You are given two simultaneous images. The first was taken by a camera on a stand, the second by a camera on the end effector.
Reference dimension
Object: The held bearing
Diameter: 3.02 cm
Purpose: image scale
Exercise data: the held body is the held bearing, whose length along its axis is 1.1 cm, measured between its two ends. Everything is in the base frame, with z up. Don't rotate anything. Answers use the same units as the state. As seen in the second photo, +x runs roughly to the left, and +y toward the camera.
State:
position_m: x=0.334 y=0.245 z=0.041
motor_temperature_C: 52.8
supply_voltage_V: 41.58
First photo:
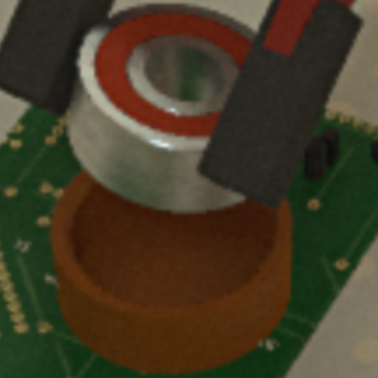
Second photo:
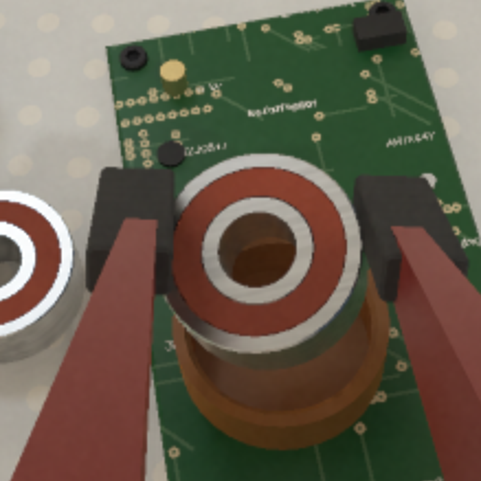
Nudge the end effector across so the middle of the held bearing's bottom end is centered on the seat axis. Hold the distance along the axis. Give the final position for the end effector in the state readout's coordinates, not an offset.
x=0.333 y=0.245 z=0.041
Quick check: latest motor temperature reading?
52.8 C
